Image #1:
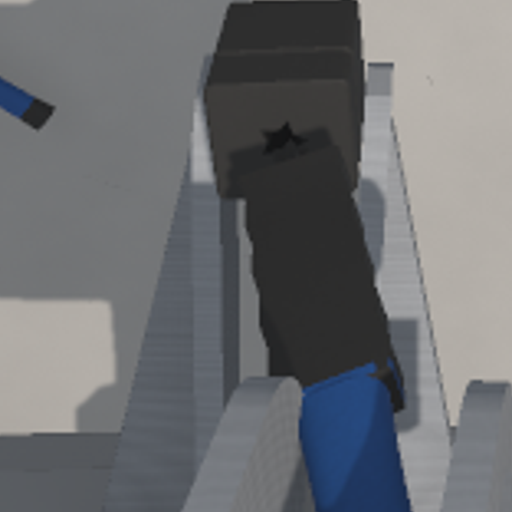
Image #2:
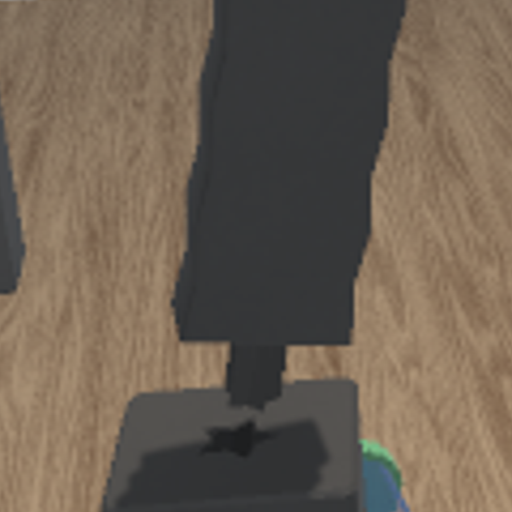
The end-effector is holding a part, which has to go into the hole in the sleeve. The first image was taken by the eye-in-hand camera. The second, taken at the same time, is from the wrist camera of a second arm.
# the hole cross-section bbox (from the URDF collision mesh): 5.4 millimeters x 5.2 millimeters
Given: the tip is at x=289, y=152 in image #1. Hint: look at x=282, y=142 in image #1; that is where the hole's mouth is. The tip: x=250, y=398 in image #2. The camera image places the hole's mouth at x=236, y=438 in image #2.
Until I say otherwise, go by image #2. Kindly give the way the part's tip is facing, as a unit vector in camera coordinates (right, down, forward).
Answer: [-0.19, 0.93, 0.30]
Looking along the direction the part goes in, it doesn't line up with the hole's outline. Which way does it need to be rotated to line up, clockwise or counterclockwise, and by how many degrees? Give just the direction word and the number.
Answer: clockwise 11
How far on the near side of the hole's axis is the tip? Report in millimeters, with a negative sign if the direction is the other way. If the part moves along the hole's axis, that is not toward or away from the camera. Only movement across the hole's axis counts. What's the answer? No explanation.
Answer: 0
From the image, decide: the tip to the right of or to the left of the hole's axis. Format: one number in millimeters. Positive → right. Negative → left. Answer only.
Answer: 1
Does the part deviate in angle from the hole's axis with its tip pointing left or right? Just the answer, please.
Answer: Left
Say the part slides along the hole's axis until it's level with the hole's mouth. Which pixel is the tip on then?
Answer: x=253, y=434
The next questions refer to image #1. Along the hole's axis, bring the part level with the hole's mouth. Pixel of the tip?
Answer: x=292, y=139
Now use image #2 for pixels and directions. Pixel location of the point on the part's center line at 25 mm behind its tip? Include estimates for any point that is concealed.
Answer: x=295, y=87
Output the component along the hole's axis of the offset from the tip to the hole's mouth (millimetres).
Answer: 3 mm
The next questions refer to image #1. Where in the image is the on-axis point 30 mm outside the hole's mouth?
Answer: x=254, y=294
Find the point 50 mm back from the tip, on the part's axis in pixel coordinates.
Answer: x=349, y=438
